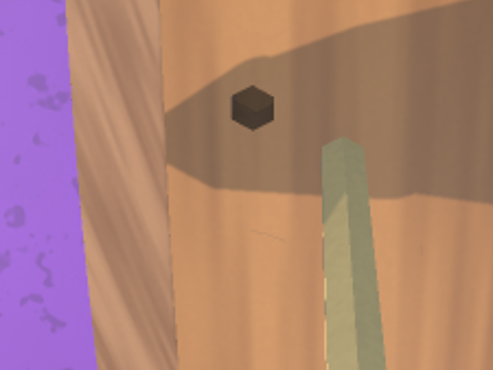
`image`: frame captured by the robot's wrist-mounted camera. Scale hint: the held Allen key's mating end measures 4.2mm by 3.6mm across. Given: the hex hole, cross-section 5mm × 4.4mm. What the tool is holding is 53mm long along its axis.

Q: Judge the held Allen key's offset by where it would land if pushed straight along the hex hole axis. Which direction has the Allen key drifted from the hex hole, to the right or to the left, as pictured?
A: It has drifted to the right.

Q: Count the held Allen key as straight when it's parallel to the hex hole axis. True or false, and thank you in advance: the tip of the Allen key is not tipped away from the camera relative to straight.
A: True

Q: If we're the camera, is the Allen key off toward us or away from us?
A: toward us
